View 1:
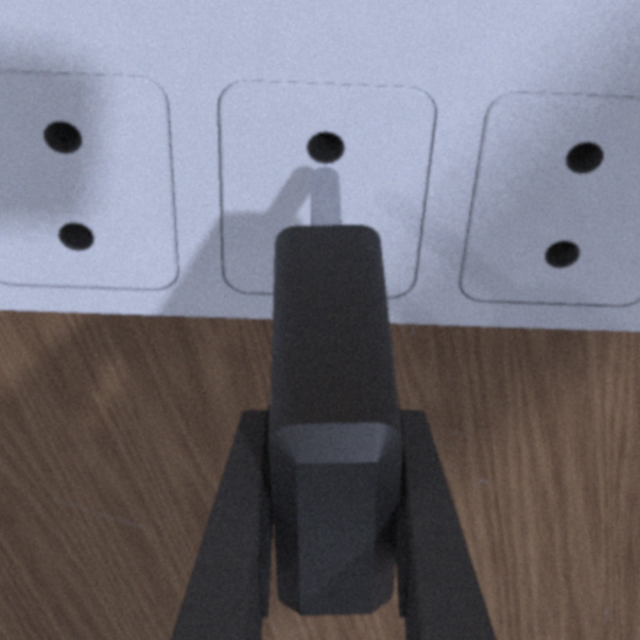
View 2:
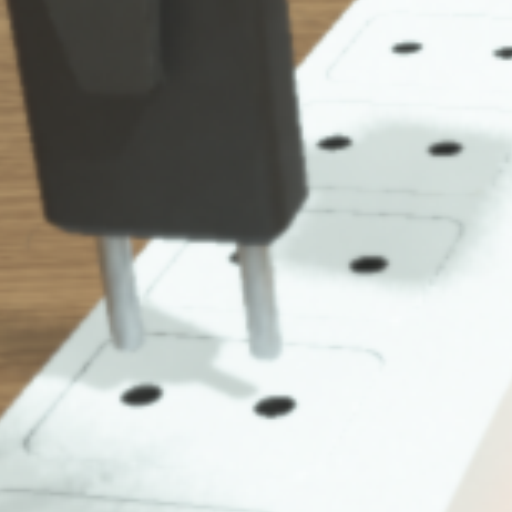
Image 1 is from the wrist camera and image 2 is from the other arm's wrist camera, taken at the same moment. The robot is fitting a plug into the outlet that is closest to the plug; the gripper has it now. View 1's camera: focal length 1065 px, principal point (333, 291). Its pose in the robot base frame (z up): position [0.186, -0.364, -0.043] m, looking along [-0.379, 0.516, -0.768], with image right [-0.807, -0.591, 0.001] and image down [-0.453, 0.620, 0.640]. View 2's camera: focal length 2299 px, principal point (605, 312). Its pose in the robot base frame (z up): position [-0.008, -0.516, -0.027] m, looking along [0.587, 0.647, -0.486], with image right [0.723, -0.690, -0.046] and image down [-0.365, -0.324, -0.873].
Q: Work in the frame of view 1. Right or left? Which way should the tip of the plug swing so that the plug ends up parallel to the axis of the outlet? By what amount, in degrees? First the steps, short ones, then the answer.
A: Tip at (325, 229)
50 mm back along its center line: (334, 475)
If it were straight, that would be at (322, 481)
The difference has a component of 11.1 px right
At about 8.45 px/mm, that's 11.1 / 8.45 = 1.3 mm
Its tail end leans asin(1.3 / 50) = 1° that way, so its tip points left
Answer: 1° right
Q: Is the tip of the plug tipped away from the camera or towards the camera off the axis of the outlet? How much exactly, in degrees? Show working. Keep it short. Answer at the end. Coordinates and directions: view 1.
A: If it were straight, the plug would be seen about 37° from end-on
It's seen about 35° from end-on
Its tail end leans 37 - 35 = 2° towards the camera, so its tip points away from the camera
Answer: 2° away
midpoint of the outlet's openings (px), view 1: (323, 198)
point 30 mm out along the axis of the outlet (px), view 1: (321, 322)
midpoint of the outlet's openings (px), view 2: (207, 401)
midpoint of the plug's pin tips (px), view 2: (197, 349)
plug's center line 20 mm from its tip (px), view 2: (178, 216)
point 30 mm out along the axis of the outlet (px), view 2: (177, 199)
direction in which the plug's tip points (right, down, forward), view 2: [0.03, 0.86, 0.51]
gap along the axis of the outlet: 8.1 mm
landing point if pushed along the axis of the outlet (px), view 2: (205, 402)
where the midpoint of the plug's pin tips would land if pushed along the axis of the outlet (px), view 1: (325, 199)
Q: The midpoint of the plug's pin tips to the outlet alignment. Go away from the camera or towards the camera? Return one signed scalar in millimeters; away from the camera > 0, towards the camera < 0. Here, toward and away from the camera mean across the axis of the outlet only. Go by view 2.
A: 0.2
